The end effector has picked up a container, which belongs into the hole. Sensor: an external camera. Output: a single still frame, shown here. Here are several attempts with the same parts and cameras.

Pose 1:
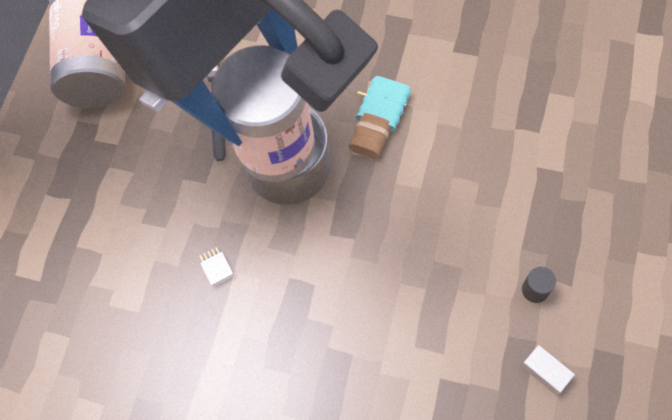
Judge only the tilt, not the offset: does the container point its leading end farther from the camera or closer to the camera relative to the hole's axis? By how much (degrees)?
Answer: Farther, 1 deg
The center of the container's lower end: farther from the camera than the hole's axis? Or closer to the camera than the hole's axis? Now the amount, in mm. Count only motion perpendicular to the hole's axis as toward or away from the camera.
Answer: Closer, 8.5 mm
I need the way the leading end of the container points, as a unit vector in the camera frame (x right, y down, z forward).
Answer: [0.05, 0.35, 0.93]
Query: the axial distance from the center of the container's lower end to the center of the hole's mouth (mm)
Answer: 7.5 mm

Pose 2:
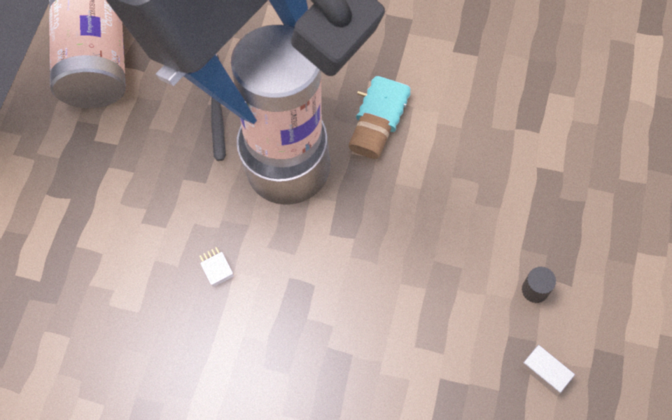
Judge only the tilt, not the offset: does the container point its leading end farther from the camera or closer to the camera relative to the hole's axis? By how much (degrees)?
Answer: Closer, 3 deg
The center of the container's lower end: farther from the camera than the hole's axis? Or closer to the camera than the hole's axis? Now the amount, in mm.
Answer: Farther, 2.3 mm
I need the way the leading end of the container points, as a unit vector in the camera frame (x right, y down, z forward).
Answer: [-0.01, 0.45, 0.90]
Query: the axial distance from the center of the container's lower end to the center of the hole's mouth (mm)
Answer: 3.3 mm

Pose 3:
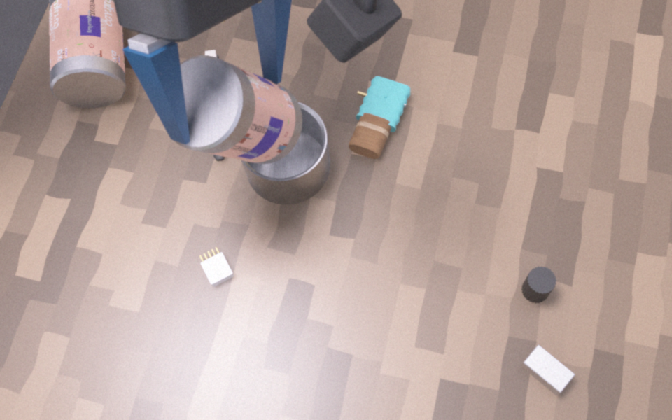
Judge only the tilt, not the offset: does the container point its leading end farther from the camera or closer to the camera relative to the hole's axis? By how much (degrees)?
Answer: Farther, 14 deg
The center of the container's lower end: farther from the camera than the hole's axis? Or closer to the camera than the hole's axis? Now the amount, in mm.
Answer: Closer, 0.3 mm
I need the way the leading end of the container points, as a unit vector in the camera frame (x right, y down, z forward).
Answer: [0.36, 0.04, 0.93]
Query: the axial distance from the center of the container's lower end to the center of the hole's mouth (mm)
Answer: 31.0 mm

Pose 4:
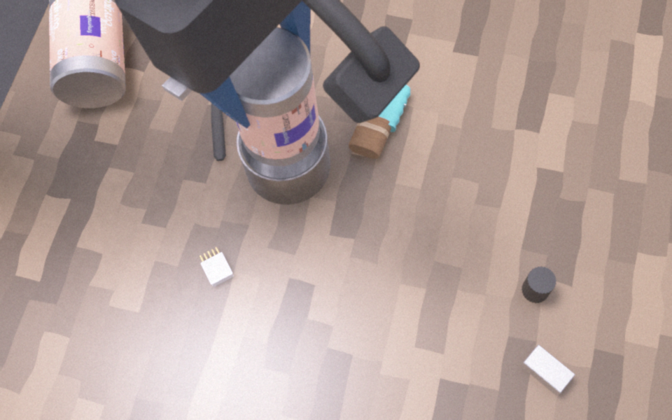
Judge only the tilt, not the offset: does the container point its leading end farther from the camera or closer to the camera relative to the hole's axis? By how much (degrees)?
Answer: 0 deg
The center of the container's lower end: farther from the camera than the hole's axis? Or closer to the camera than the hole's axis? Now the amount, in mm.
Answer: Farther, 1.4 mm
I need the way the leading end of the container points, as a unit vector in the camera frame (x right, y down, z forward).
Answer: [0.05, 0.38, 0.92]
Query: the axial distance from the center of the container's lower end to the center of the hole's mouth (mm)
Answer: 9.8 mm

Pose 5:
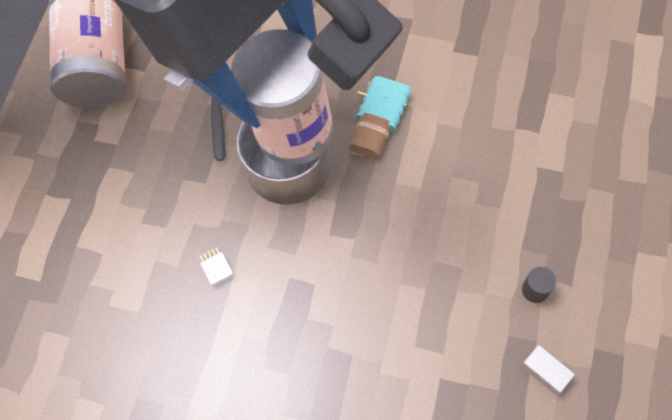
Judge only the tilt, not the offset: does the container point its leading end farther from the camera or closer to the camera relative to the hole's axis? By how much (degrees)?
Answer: 0 deg
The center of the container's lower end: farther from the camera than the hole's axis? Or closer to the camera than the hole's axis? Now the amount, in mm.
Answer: Farther, 4.1 mm
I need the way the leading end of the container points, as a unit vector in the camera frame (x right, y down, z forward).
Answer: [0.09, 0.36, 0.93]
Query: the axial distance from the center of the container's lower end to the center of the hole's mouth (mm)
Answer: 1.5 mm

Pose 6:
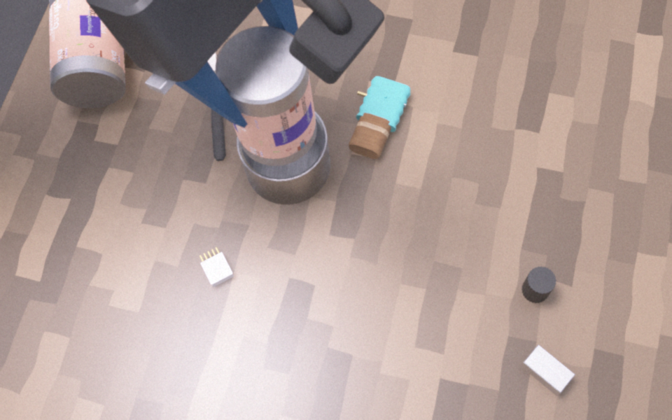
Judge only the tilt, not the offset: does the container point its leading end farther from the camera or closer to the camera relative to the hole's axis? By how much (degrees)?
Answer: 0 deg
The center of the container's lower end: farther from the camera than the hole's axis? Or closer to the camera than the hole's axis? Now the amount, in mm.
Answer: Farther, 2.1 mm
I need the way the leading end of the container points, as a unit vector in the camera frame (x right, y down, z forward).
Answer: [0.05, 0.38, 0.92]
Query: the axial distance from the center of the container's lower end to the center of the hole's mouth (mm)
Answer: 10.5 mm

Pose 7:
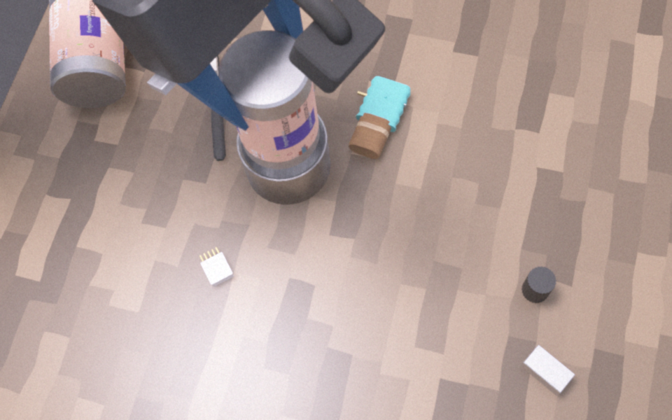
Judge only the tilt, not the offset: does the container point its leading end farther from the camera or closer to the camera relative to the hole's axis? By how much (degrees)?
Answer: 0 deg
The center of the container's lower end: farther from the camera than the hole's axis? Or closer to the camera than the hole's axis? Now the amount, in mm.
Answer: 0.0 mm
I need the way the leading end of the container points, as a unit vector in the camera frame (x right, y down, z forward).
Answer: [0.05, 0.38, 0.92]
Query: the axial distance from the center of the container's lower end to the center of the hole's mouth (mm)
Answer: 7.9 mm
